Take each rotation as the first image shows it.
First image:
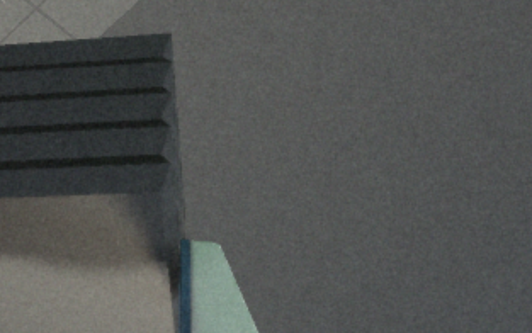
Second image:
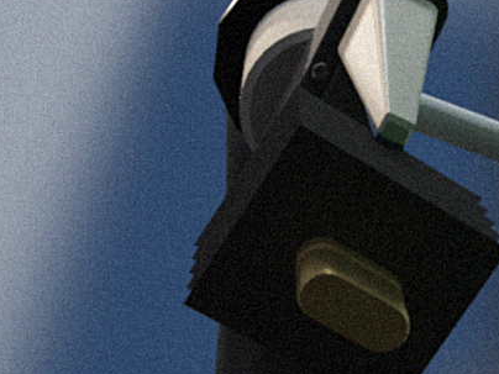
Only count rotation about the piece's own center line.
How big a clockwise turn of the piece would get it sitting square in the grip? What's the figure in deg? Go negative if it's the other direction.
7
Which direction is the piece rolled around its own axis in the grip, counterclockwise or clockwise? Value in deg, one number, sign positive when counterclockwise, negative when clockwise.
7
